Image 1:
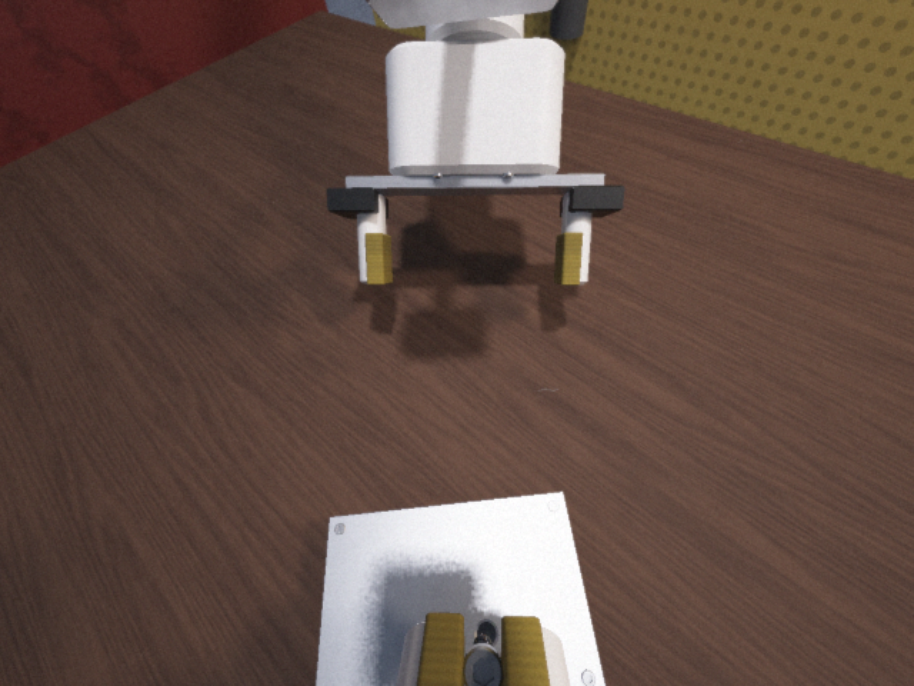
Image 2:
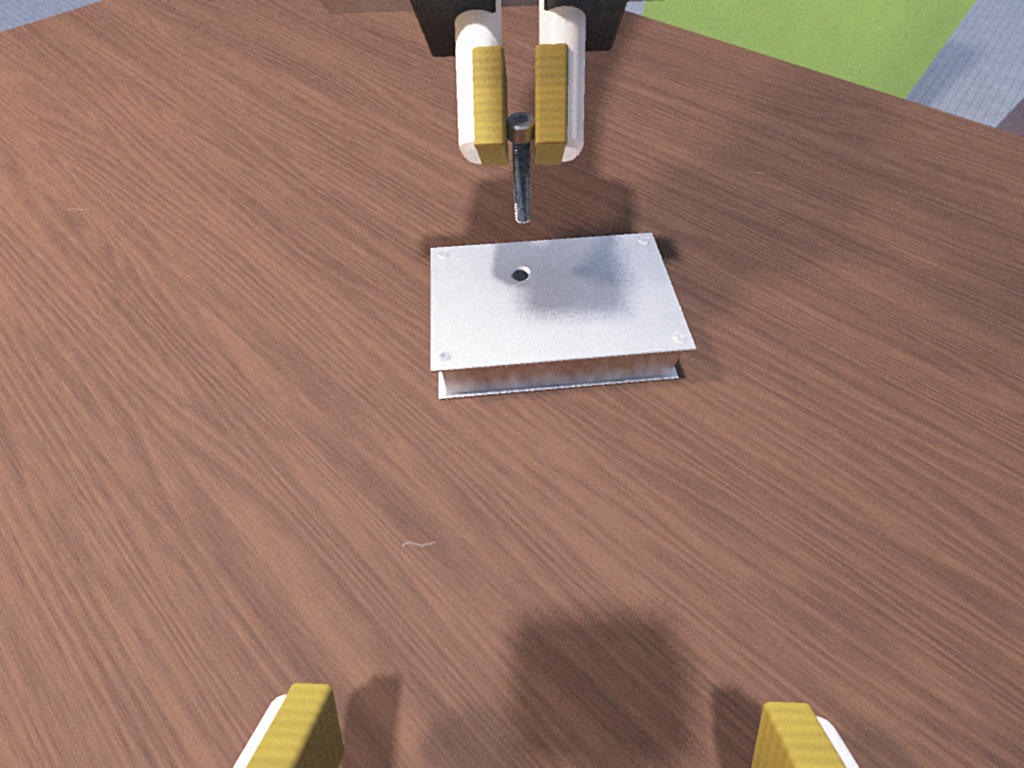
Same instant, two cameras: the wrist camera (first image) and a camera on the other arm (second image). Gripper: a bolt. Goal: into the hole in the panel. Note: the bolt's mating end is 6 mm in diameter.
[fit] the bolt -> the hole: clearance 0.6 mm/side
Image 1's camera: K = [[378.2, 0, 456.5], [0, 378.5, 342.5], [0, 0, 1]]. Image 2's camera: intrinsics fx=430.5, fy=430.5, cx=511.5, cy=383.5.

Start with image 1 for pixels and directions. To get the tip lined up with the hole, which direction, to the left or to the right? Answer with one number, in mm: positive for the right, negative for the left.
0.4
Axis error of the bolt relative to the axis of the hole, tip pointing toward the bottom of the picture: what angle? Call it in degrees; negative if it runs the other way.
0
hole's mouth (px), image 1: [486, 633]
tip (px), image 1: [482, 645]
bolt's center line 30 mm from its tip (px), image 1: [482, 666]
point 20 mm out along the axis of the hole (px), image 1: [484, 642]
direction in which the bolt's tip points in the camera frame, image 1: [0.06, 0.52, 0.85]
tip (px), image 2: [522, 218]
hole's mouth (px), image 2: [520, 273]
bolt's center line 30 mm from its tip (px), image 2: [521, 139]
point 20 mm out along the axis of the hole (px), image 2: [521, 237]
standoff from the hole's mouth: 29.1 mm
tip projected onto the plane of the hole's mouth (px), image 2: [521, 274]
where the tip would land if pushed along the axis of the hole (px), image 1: [485, 632]
